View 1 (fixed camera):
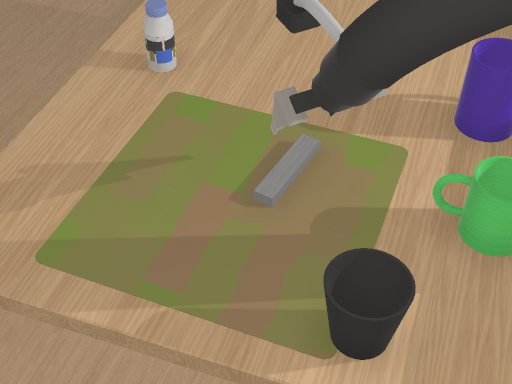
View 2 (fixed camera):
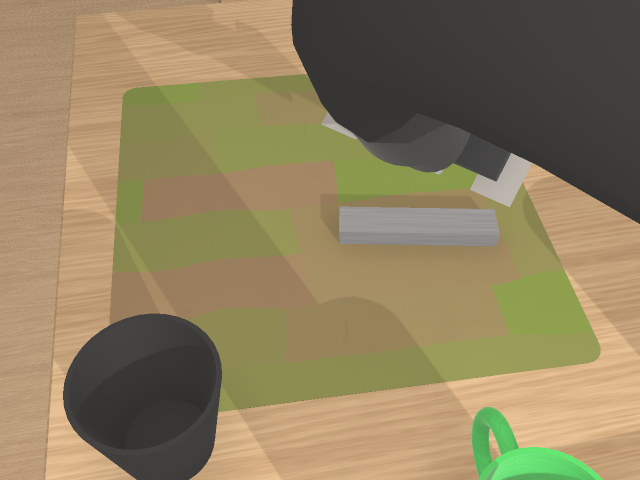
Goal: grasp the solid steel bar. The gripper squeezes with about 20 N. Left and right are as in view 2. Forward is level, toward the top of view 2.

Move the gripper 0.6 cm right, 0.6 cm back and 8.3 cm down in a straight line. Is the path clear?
No.
